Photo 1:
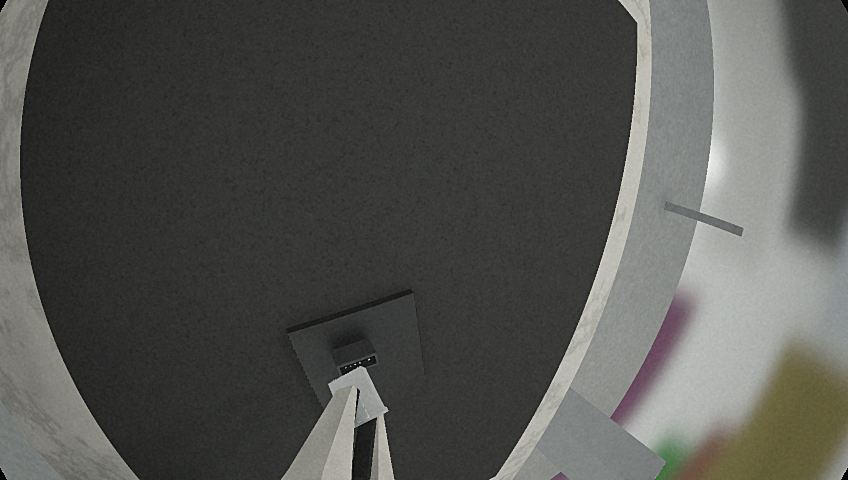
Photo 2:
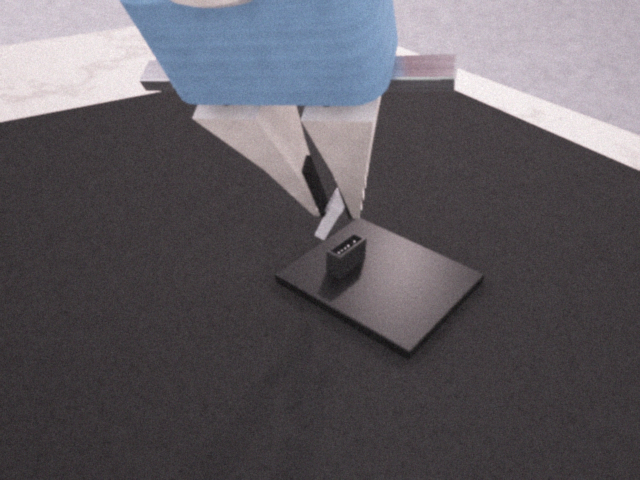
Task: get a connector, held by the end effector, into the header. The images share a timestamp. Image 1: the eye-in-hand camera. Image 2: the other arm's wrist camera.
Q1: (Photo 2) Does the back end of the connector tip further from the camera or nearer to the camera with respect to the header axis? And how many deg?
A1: nearer, 15°

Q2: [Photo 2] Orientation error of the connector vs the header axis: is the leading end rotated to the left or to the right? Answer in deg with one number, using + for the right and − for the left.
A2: -20

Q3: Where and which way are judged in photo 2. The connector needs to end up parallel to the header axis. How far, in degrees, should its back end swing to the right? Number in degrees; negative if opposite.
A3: -20

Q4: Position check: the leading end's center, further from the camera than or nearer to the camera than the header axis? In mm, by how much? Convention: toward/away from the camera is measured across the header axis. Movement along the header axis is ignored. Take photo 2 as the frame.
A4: nearer, 1.2 mm

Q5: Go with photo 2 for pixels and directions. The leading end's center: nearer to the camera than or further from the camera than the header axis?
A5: nearer

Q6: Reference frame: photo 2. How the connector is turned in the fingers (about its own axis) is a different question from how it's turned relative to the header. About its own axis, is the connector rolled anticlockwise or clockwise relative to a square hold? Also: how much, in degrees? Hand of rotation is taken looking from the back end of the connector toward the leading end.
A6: clockwise, 3°

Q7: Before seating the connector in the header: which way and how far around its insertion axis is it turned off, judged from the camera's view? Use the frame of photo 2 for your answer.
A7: counterclockwise 23°

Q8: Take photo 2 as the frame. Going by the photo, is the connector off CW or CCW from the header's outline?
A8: It's off 23° CCW.
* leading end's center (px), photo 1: (346, 375)
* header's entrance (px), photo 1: (358, 365)
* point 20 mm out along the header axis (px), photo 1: (372, 393)
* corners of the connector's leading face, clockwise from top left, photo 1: (327, 383), (360, 365), (365, 367), (333, 384)
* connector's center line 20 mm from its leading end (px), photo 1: (364, 415)
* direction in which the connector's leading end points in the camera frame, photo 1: [-0.48, -0.66, 0.58]
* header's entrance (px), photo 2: (346, 244)
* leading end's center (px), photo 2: (325, 225)
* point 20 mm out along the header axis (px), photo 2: (348, 210)
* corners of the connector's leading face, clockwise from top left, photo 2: (326, 211), (335, 216), (323, 240), (314, 235)
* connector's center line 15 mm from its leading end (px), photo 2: (336, 205)
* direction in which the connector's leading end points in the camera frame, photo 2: [-0.35, 0.59, 0.73]
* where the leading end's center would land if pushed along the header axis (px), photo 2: (324, 245)
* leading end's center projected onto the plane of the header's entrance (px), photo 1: (340, 359)

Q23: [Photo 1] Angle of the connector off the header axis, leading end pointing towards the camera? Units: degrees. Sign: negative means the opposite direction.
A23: 25

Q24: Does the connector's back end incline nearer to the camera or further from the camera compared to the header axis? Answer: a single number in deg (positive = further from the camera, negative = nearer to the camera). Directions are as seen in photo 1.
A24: 25
